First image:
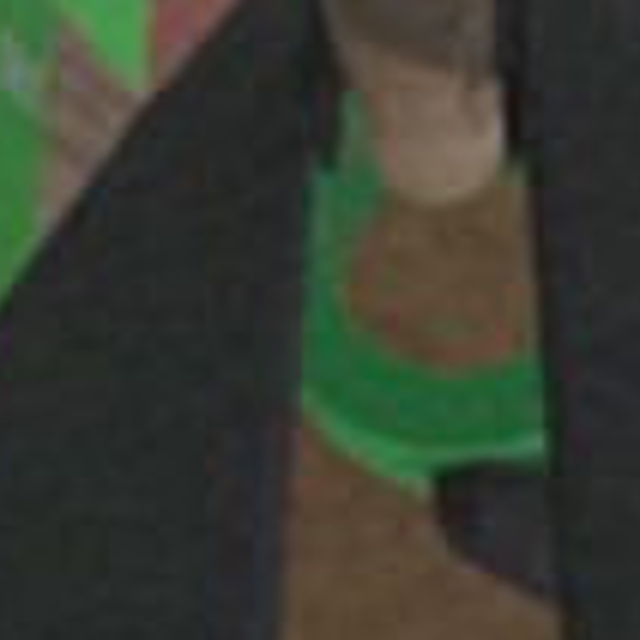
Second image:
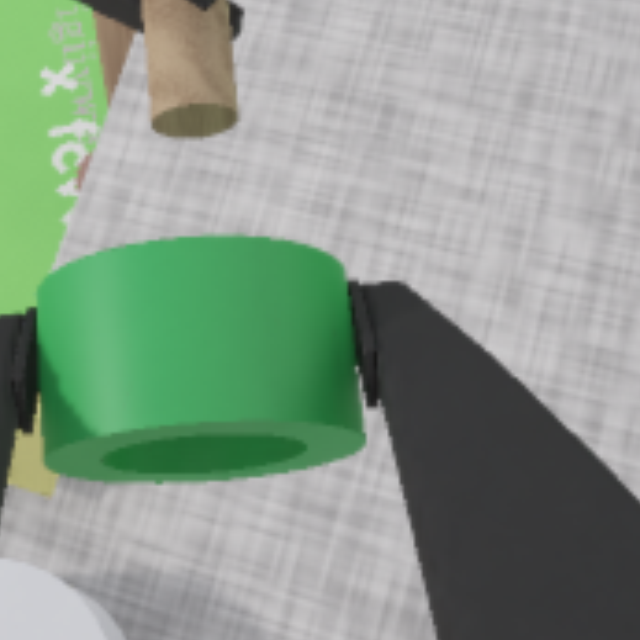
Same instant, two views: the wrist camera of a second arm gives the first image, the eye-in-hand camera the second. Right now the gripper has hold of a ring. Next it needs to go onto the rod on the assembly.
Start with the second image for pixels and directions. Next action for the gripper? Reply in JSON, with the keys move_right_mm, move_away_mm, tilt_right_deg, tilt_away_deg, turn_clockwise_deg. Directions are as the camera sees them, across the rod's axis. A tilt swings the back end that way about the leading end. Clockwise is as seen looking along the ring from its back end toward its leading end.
{"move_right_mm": 1.9, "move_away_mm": 0.5, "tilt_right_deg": 0, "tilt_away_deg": 0, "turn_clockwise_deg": 0}
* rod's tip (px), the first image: (434,133)
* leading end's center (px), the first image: (457,233)
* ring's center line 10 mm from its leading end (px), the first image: (464,267)
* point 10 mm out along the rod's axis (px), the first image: (442,175)
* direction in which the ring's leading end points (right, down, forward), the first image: [-0.11, -0.45, -0.89]
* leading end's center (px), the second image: (189,285)
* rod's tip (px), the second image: (194,121)
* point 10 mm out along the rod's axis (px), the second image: (202,208)
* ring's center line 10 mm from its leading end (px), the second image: (197,380)
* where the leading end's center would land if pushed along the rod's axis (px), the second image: (176,121)
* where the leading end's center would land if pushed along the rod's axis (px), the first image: (443,160)
